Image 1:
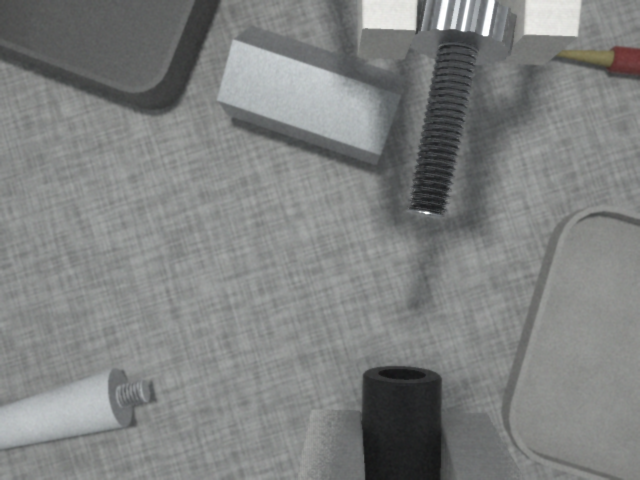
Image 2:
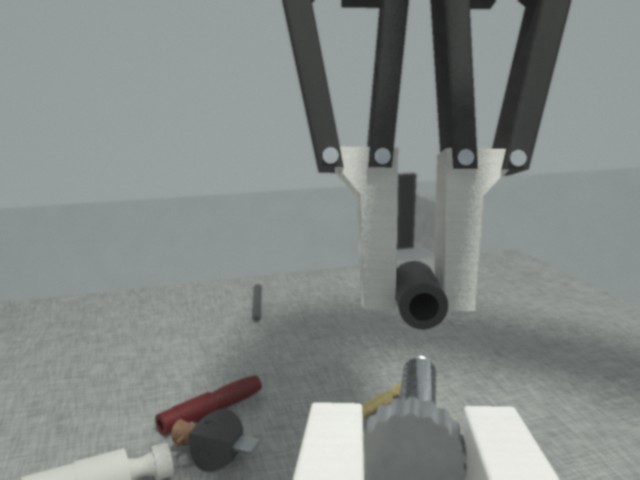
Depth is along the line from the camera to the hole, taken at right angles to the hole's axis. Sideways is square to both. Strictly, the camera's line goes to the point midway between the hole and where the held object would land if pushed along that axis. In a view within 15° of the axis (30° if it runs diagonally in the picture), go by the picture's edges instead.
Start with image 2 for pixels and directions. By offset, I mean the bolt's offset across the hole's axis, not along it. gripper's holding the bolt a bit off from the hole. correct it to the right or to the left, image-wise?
to the right

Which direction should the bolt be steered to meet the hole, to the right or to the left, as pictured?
It should be steered to the right.

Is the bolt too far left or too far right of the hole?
left

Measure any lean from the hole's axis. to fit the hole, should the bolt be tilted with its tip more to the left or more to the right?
left

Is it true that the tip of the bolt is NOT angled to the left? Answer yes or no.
yes

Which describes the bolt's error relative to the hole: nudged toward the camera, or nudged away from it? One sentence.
It's nudged away from the camera.

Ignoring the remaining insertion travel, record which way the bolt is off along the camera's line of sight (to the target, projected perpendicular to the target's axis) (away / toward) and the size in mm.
Away, 4 mm

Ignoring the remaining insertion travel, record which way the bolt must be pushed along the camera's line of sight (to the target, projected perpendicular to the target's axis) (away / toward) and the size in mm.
Toward, 4 mm
